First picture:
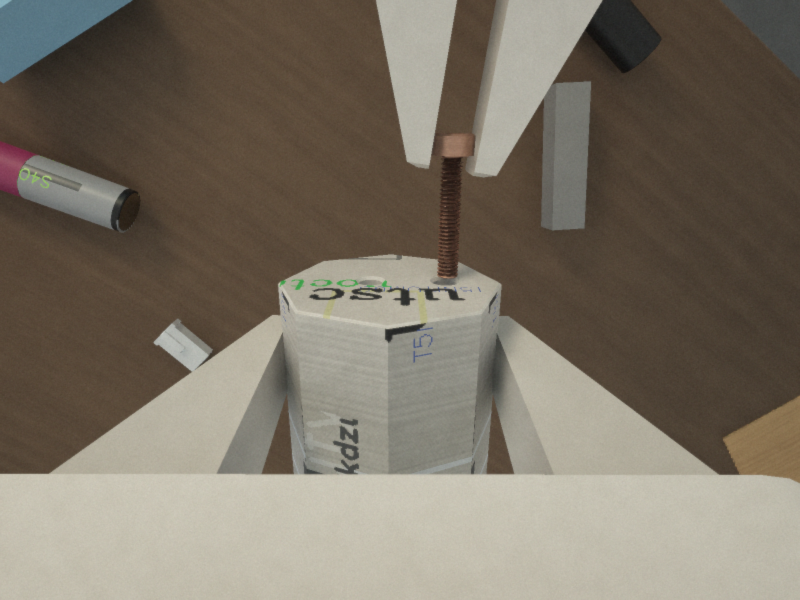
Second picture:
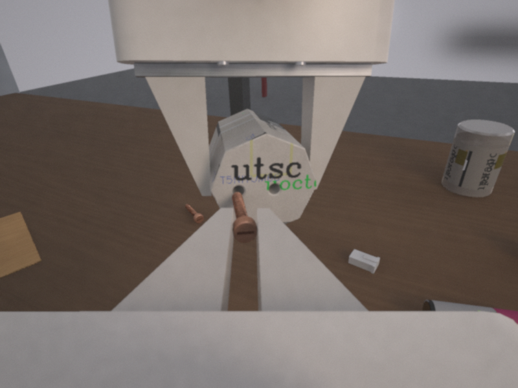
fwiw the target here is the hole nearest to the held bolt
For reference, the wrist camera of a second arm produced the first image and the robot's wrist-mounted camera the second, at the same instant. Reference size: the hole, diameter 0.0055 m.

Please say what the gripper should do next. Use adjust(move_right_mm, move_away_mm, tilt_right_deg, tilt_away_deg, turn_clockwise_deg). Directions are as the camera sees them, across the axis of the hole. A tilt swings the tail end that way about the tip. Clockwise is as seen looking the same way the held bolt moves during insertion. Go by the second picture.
adjust(1.3, -2.2, 0, -1, 0)
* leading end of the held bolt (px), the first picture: [447, 275]
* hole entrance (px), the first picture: [444, 280]
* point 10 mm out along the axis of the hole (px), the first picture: [446, 238]
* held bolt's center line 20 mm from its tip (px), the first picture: [450, 189]
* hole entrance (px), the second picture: [238, 191]
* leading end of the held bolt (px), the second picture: [237, 196]
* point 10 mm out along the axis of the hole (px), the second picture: [241, 200]
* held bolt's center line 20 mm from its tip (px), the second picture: [242, 217]
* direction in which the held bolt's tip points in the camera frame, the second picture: [-0.16, -0.42, 0.89]
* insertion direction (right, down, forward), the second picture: [-0.16, -0.41, 0.90]
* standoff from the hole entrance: 0.5 mm
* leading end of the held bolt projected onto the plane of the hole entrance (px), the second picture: [236, 196]
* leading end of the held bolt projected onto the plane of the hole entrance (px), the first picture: [447, 277]
